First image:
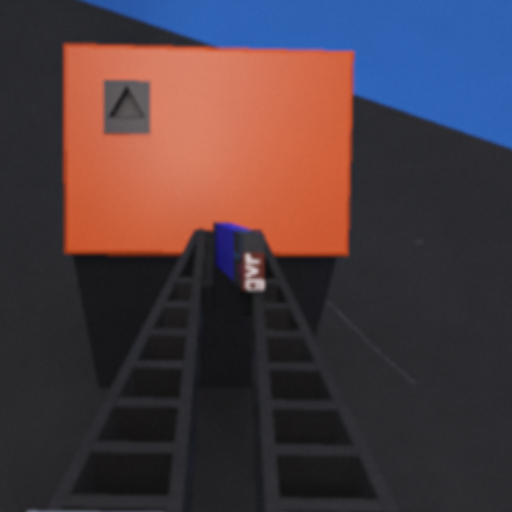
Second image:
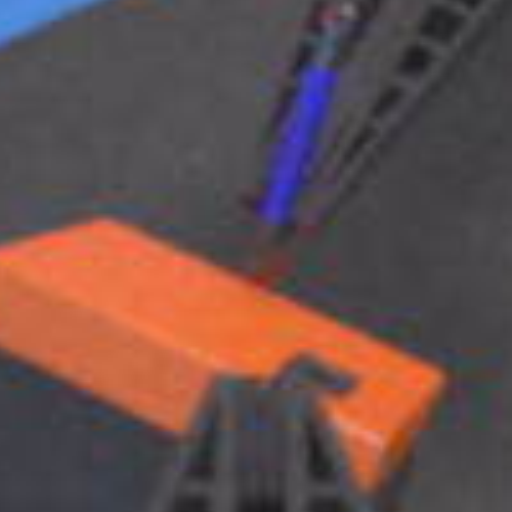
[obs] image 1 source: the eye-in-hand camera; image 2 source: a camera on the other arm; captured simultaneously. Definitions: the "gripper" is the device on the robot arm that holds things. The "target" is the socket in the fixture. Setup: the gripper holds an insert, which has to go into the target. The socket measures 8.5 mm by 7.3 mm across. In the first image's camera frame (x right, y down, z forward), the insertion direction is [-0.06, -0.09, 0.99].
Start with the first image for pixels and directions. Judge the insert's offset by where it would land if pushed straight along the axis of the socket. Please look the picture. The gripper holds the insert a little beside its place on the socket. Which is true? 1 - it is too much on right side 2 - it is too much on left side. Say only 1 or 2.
1
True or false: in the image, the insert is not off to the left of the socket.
True
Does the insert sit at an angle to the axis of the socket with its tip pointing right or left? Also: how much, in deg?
4° left
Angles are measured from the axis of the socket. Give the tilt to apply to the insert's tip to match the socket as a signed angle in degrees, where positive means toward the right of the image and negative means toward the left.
+4°
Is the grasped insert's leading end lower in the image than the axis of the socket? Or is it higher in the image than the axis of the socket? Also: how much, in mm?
34 mm lower
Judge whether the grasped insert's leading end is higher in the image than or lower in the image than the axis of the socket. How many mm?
34 mm lower
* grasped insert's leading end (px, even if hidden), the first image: [217, 240]
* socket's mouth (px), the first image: [126, 106]
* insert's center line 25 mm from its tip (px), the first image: [230, 247]
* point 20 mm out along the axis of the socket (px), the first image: [118, 95]
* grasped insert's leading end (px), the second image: [257, 283]
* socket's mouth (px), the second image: [322, 371]
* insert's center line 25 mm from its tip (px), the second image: [295, 161]
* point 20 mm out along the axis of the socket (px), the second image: [366, 264]
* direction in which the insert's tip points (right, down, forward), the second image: [-0.29, 0.90, 0.31]
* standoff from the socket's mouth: 0 mm
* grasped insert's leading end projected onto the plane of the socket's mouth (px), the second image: [256, 285]
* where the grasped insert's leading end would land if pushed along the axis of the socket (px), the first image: [217, 240]
